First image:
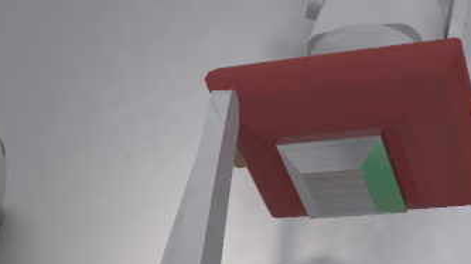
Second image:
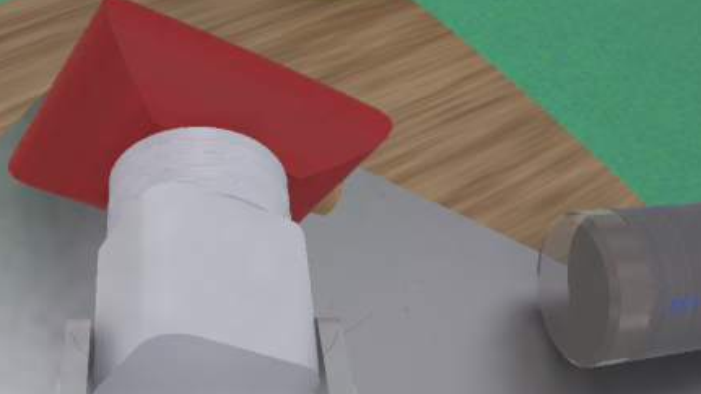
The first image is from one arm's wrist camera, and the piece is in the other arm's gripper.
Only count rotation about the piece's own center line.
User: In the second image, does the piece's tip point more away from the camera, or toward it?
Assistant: Away
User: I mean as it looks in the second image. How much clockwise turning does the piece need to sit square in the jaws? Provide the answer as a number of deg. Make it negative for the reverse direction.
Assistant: -28
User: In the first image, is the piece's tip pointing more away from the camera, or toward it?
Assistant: Toward
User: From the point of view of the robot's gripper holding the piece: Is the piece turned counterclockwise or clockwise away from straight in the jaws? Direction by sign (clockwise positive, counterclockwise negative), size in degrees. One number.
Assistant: 28
